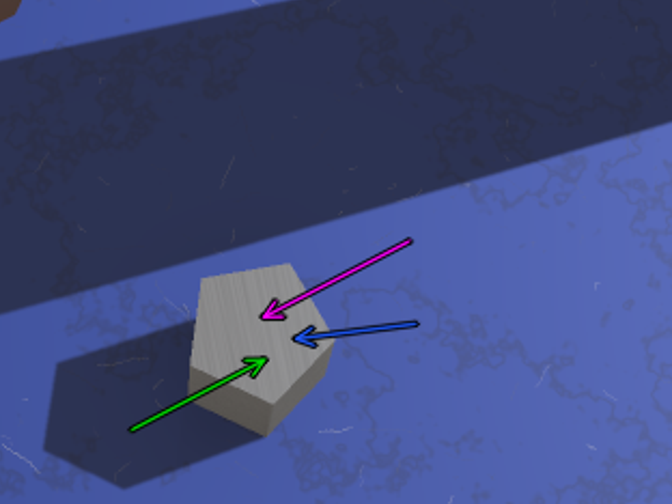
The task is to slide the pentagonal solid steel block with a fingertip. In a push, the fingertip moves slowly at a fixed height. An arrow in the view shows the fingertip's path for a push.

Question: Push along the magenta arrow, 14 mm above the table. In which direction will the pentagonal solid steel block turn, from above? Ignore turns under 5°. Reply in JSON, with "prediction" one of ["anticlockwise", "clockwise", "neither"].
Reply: {"prediction": "anticlockwise"}

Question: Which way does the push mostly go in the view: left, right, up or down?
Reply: left
